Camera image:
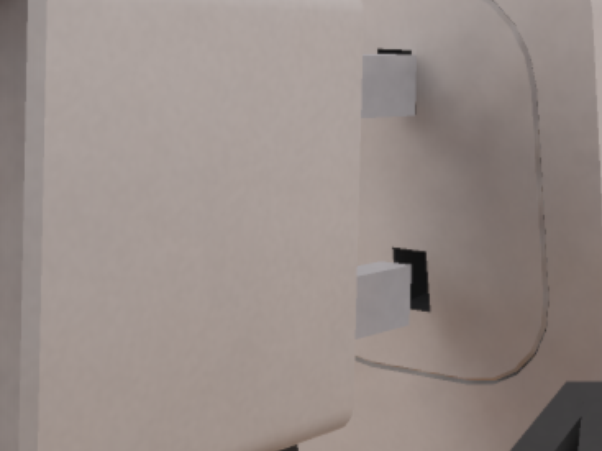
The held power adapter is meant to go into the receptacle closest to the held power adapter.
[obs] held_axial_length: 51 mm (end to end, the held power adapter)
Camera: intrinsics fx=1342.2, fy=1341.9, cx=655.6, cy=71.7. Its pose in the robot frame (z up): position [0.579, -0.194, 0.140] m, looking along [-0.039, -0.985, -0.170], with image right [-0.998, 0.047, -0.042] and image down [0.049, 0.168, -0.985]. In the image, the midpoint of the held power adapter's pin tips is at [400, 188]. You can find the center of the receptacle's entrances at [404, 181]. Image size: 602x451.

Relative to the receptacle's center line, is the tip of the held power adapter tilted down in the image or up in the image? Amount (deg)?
Down, 9°
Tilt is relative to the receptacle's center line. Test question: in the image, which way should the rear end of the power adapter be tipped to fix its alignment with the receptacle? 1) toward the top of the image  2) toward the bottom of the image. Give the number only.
2
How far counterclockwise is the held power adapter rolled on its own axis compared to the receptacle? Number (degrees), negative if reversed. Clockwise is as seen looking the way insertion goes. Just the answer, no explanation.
0
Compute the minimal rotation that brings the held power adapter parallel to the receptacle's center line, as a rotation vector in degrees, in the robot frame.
[-8, 5, 1]
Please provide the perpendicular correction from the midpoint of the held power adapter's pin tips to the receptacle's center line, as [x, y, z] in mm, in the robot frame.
[1.3, -0.7, 0.0]
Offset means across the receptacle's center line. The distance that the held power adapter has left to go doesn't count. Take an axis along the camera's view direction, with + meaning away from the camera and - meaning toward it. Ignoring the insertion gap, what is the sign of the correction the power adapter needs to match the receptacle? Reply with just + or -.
+
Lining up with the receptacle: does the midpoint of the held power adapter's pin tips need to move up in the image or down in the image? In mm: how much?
Up, 0.6 mm
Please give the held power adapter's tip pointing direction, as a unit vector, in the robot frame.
[-0.51, -0.85, -0.16]
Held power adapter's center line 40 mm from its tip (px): [78, 229]
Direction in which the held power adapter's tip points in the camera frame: [0.47, 0.00, 0.88]
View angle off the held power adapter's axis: 39°
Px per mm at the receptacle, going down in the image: 9.3
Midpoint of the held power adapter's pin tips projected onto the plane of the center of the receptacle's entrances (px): [415, 183]
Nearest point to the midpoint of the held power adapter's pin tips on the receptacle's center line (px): [389, 187]
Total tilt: 9°
